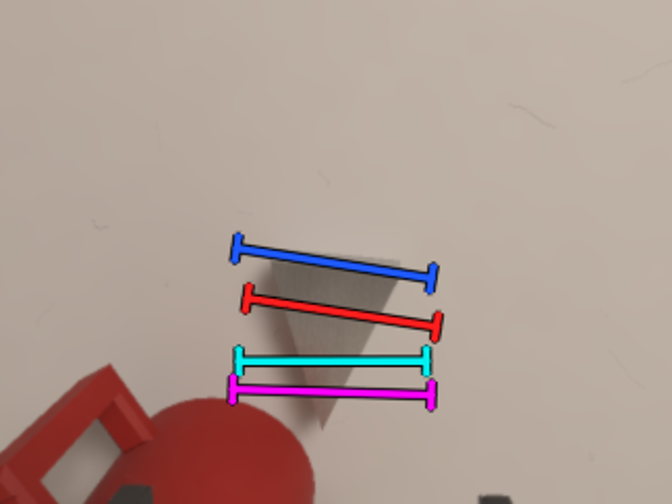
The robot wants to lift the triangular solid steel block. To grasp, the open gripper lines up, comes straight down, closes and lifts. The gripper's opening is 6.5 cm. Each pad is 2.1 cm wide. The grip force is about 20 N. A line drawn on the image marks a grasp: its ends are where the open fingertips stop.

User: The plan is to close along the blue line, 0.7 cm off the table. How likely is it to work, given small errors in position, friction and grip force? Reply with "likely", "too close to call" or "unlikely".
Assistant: likely
